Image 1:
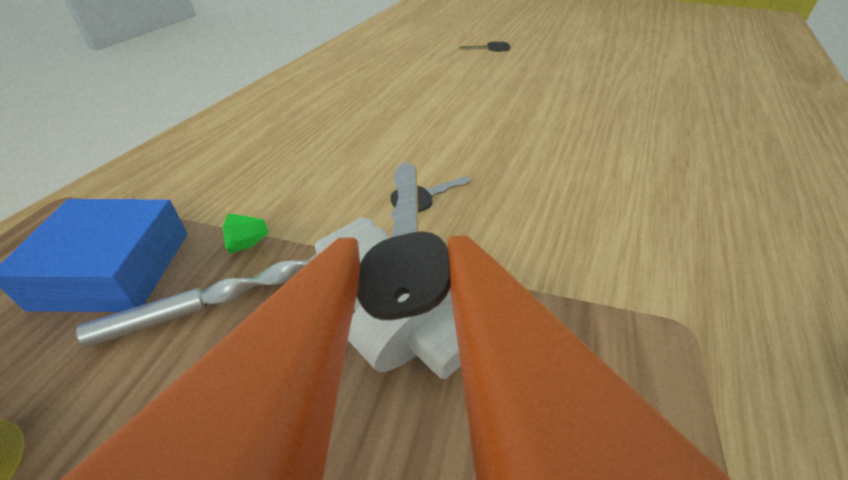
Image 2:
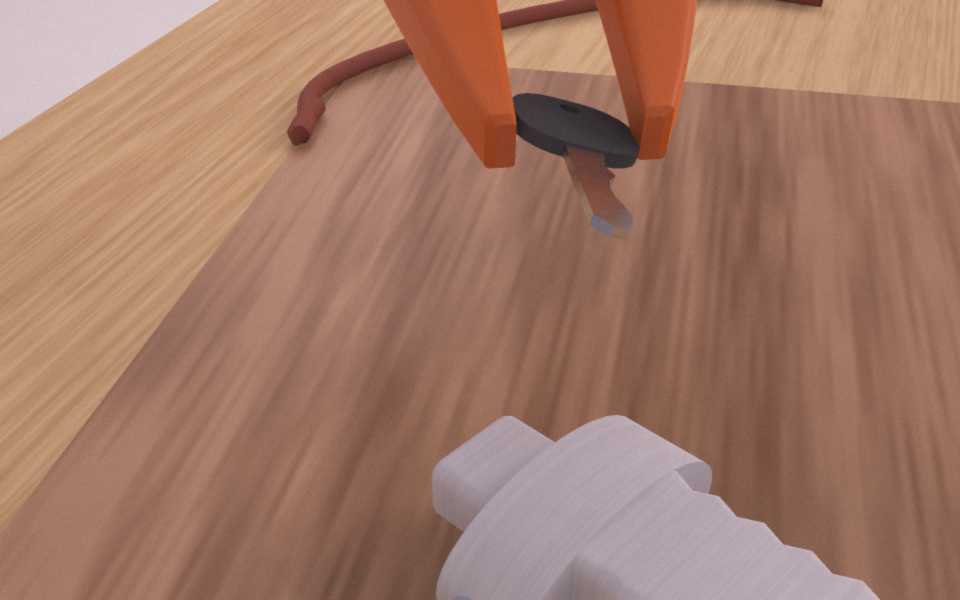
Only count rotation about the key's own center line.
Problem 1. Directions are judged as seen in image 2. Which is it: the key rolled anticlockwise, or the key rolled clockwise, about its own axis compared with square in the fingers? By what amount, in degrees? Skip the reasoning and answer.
Clockwise, 18°
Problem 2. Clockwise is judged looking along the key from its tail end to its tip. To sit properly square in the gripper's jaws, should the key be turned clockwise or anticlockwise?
Clockwise
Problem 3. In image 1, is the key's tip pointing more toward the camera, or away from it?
Away
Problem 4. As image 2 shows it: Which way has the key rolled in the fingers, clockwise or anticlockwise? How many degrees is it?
Clockwise, 18°
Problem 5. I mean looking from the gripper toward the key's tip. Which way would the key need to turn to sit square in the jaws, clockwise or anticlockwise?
Clockwise
